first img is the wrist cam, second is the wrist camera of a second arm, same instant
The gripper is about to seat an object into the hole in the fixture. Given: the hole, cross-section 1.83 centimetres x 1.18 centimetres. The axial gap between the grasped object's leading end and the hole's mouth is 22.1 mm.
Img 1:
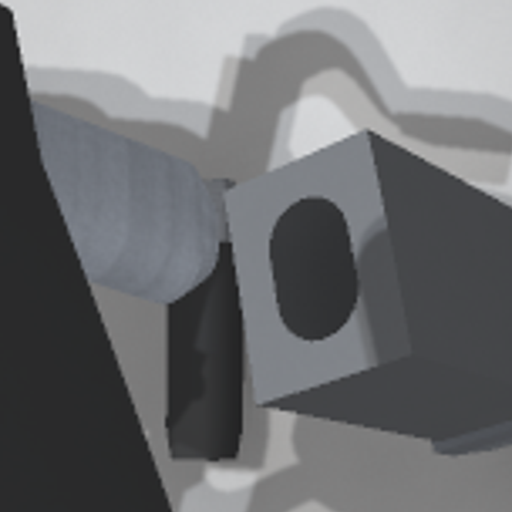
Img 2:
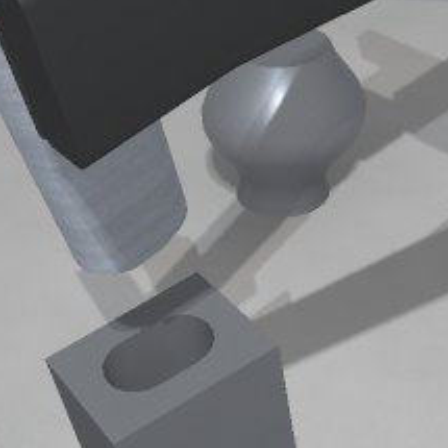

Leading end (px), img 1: [199, 241]
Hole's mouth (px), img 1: [312, 268]
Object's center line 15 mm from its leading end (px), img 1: [92, 203]
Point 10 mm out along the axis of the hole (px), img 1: [268, 252]
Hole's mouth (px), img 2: [158, 352]
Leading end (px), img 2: [136, 244]
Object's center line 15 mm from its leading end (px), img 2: [107, 175]
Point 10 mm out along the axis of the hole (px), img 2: [144, 305]
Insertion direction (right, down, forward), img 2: [0.24, 0.67, 0.70]
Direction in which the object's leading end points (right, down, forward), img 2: [0.26, 0.47, 0.84]
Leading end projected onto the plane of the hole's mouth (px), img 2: [167, 355]
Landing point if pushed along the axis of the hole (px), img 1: [303, 277]

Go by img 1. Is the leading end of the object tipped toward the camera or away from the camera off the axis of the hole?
Toward

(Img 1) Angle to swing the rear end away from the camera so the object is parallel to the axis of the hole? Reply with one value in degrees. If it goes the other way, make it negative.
-14

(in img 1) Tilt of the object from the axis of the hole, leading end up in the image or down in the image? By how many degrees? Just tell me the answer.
Down, 1°

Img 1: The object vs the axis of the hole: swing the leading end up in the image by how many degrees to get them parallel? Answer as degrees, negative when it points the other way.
1

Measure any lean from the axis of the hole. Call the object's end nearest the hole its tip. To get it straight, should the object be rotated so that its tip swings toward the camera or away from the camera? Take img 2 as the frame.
Toward the camera

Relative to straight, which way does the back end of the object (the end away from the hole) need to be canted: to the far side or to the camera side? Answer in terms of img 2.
Far side
